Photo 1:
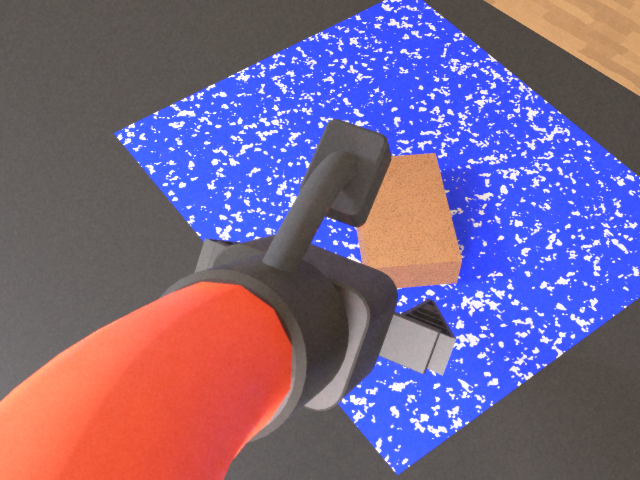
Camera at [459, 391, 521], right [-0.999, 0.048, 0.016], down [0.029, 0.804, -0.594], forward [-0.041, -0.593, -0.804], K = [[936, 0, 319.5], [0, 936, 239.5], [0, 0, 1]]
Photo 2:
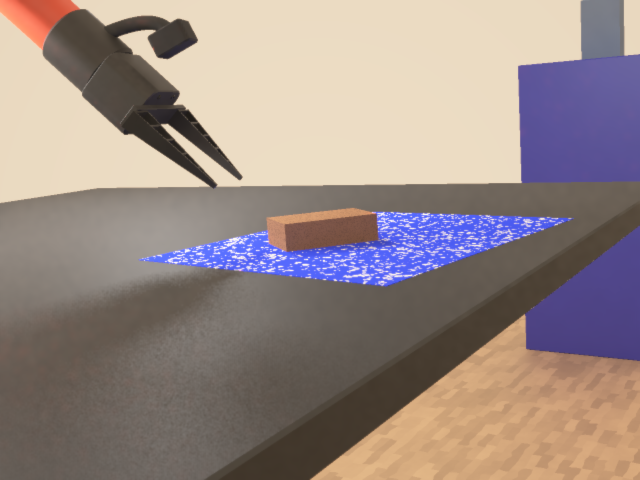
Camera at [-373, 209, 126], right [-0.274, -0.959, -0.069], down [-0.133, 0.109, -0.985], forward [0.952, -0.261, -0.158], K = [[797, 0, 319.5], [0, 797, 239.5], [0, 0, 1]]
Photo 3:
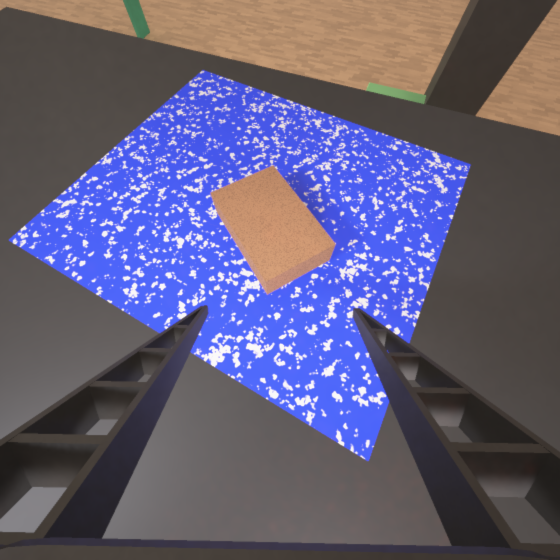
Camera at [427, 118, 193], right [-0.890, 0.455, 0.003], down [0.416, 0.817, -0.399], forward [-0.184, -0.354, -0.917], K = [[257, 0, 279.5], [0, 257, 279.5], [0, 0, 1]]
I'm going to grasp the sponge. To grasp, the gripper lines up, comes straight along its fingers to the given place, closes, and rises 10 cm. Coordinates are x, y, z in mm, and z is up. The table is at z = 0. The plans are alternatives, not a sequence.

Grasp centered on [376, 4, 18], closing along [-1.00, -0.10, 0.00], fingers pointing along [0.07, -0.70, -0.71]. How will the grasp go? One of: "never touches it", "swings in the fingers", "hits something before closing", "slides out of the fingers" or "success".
success

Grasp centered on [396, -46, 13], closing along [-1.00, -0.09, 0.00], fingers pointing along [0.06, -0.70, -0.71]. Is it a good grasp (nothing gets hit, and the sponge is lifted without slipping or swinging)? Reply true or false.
false

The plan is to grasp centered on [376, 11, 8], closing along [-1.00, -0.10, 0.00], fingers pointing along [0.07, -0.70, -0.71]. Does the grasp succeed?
Yes.

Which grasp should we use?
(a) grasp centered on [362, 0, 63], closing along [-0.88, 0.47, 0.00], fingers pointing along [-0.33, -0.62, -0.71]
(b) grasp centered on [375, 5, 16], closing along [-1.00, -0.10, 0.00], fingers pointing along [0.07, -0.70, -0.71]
(b)

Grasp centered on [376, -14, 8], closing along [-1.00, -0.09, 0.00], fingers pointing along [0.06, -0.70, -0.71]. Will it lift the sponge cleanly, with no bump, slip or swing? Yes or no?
Yes

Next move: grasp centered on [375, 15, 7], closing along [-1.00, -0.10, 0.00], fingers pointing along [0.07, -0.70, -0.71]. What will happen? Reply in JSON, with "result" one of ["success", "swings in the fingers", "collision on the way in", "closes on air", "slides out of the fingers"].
{"result": "success"}
